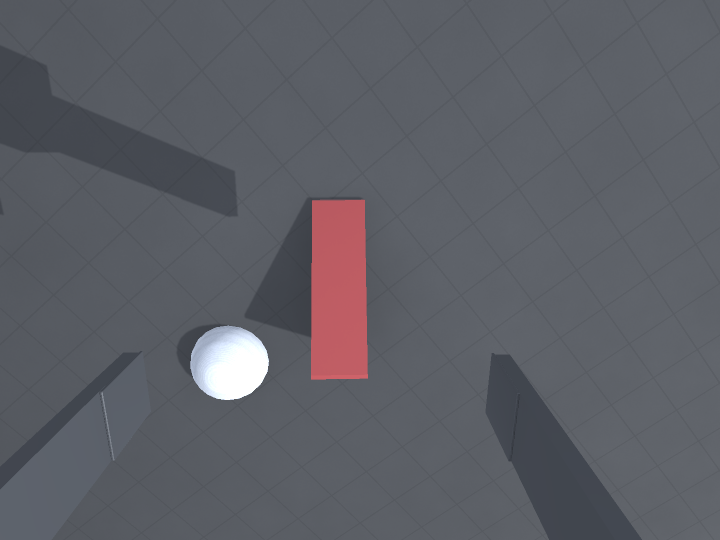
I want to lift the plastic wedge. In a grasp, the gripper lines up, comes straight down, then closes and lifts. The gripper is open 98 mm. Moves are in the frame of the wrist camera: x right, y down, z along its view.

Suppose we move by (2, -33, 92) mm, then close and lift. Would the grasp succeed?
Yes.
